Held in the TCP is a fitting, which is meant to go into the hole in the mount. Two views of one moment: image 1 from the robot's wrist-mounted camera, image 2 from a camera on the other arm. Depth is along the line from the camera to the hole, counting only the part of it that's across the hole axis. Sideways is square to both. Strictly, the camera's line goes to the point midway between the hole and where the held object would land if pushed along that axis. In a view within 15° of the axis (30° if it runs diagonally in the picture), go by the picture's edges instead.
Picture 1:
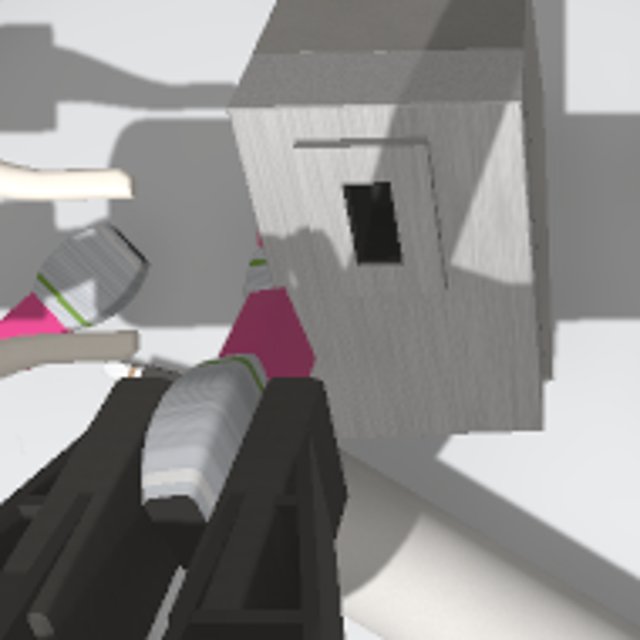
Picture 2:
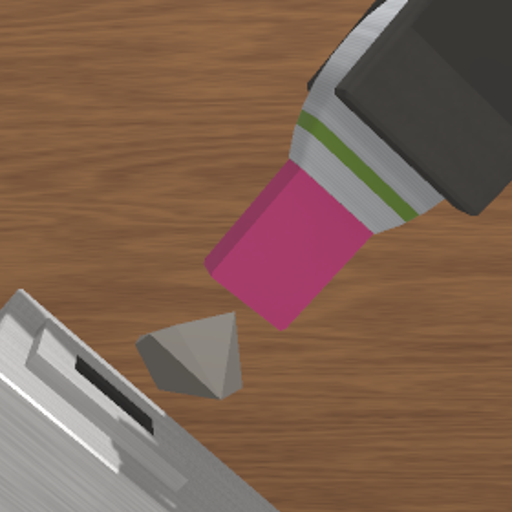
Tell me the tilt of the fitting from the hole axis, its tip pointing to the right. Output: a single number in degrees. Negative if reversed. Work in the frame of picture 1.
4

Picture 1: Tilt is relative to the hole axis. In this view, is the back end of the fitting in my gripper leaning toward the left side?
Yes

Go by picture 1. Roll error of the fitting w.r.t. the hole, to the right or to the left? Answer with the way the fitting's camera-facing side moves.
Left

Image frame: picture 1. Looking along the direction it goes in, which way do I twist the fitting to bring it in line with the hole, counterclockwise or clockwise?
Twist it 10° clockwise.

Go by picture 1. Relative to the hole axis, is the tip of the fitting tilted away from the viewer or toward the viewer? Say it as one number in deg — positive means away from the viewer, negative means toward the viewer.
2

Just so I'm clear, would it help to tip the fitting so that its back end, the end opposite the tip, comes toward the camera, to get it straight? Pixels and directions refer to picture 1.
No

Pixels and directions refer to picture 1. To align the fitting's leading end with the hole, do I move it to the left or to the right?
Right

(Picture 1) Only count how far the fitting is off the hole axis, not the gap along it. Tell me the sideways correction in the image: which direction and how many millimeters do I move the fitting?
Right, 9.0 mm

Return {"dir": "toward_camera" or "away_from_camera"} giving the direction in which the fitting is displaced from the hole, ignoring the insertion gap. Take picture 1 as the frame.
{"dir": "away_from_camera"}

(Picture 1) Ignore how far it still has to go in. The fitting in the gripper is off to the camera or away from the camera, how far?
Away from the camera, 4.6 mm.

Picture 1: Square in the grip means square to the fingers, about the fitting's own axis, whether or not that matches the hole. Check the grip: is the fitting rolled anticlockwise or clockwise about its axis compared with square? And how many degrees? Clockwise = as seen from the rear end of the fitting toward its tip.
10° anticlockwise

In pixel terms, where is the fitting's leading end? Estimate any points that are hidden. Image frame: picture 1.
(284, 324)

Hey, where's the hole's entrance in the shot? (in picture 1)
(373, 224)

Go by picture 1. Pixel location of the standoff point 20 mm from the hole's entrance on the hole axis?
(356, 300)

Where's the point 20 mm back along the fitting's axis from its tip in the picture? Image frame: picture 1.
(246, 413)

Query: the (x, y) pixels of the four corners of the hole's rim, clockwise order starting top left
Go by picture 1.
(346, 187), (386, 186), (398, 260), (360, 261)

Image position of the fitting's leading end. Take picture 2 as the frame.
(242, 297)

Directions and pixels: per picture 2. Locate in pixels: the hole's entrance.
(115, 395)

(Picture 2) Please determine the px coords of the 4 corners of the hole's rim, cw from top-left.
(80, 358), (149, 417), (150, 432), (78, 370)

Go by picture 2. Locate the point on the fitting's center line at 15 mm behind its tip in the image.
(323, 205)

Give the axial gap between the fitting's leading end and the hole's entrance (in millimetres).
23.7

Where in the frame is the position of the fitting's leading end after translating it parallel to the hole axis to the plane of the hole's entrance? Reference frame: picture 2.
(120, 423)

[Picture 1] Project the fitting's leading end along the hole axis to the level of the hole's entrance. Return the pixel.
(311, 232)
